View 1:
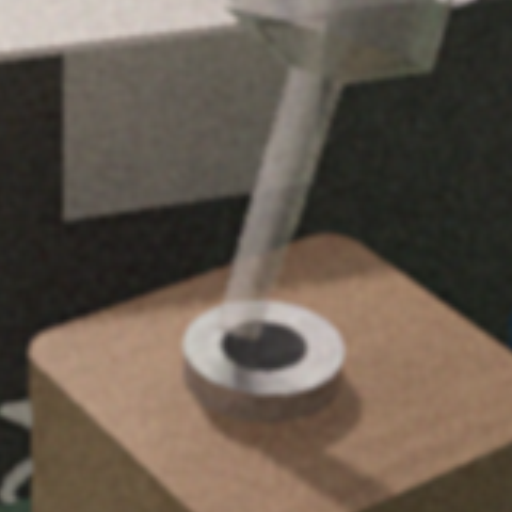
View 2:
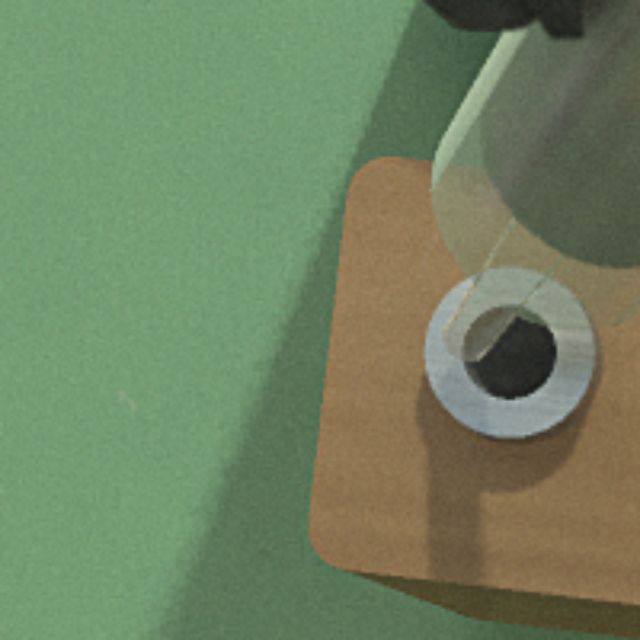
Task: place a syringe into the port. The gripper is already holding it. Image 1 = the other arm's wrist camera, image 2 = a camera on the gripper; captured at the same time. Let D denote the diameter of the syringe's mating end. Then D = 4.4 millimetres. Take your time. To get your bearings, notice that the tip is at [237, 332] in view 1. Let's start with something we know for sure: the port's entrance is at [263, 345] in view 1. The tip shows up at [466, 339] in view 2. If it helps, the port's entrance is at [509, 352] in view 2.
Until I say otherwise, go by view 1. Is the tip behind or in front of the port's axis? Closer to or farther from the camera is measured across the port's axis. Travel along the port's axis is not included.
In front
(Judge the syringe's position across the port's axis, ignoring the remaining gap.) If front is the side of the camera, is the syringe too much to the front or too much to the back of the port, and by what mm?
Too much to the front, 2 mm.
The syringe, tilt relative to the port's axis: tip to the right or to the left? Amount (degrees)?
13 degrees left
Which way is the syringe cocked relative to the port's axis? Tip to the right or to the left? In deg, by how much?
13 degrees left
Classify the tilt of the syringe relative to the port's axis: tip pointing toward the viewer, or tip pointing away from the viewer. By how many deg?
29 degrees toward
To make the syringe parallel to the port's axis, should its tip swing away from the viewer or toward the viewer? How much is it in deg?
29 degrees away
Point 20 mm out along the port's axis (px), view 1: [279, 136]
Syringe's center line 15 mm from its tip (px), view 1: [290, 158]
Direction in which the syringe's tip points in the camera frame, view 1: [-0.29, 0.95, 0.11]
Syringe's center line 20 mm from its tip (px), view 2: [538, 238]
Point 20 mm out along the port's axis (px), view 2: [435, 289]
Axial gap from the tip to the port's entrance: 2 mm
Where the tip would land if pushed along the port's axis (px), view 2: [474, 346]
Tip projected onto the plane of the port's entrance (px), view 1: [236, 355]
